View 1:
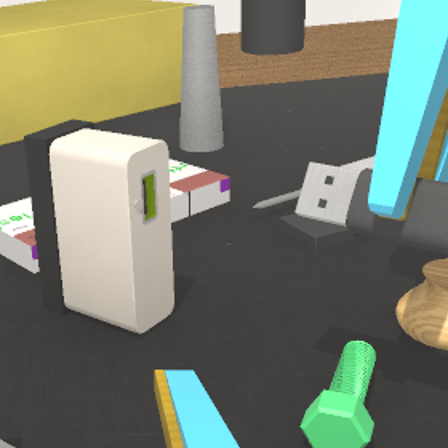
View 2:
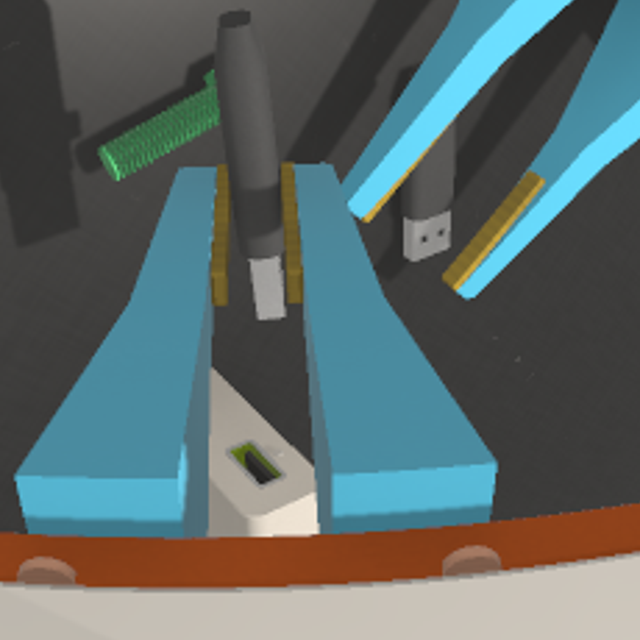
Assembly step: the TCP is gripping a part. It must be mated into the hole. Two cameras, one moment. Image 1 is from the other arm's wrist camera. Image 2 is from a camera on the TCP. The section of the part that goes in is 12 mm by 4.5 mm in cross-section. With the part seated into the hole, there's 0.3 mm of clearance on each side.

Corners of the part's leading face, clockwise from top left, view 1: x=309, y=161, x=315, y=166, x=301, y=216, x=294, y=212
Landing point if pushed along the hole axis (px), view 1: x=147, y=160
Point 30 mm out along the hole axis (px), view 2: x=245, y=344
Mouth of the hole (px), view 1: x=149, y=197
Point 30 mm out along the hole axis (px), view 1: x=246, y=218
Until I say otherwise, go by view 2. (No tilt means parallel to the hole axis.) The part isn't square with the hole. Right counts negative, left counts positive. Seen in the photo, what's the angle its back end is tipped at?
3°
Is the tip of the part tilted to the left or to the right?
The tip is tilted to the right.
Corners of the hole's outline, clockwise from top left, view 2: x=228, y=451, x=250, y=442, x=283, y=475, x=261, y=485
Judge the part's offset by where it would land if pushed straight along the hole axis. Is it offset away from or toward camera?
Toward
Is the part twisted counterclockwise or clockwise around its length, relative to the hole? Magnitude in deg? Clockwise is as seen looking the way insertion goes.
30 deg clockwise
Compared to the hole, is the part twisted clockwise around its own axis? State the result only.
Yes
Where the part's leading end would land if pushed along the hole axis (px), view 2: x=283, y=491
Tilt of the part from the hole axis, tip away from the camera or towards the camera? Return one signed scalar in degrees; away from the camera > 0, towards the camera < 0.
-1
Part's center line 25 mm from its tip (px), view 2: x=253, y=168
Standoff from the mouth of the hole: 45.2 mm
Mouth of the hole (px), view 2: x=255, y=463
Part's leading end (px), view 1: x=305, y=189
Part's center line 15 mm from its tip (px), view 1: x=370, y=202
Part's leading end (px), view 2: x=270, y=300
